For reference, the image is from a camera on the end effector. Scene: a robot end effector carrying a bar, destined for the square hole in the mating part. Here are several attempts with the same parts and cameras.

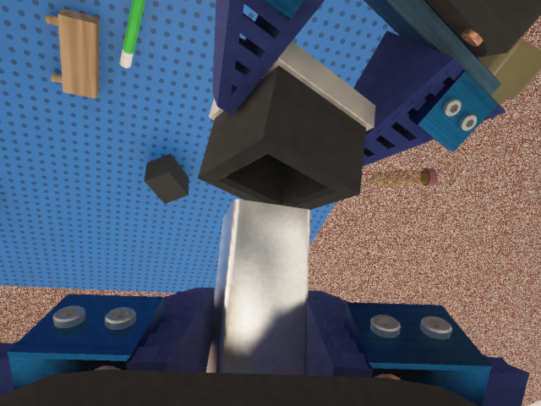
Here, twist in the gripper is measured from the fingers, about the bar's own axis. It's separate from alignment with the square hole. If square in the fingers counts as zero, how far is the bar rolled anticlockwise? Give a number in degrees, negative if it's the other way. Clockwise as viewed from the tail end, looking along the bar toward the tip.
-15
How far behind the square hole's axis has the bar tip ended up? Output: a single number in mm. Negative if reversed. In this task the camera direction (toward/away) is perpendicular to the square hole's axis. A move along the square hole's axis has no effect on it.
3.1
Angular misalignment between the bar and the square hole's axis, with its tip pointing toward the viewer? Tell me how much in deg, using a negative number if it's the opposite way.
5
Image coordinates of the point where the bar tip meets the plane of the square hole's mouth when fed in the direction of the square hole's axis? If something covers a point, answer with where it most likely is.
(269, 189)
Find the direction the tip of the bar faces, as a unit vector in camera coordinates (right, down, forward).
[0.06, -0.95, 0.31]

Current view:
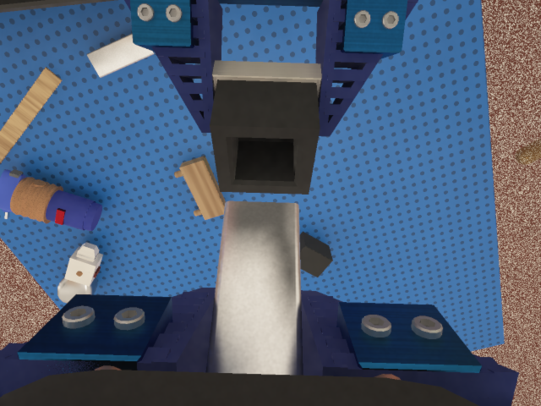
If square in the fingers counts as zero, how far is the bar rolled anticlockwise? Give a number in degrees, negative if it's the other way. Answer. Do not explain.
0
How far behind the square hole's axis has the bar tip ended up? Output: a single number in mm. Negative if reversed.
0.0
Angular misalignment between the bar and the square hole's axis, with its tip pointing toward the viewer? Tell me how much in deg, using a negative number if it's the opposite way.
0
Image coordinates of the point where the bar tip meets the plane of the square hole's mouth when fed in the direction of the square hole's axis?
(264, 163)
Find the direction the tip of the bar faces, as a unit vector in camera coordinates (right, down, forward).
[0.02, -0.82, 0.58]
